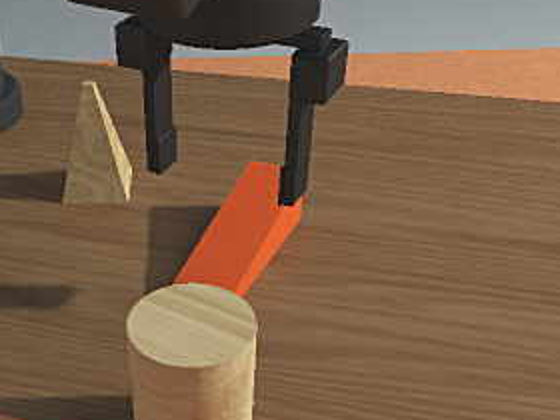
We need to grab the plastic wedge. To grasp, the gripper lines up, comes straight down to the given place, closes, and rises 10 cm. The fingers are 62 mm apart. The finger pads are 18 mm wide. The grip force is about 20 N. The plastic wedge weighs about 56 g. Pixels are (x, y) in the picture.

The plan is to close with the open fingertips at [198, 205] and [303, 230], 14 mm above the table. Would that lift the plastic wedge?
Yes
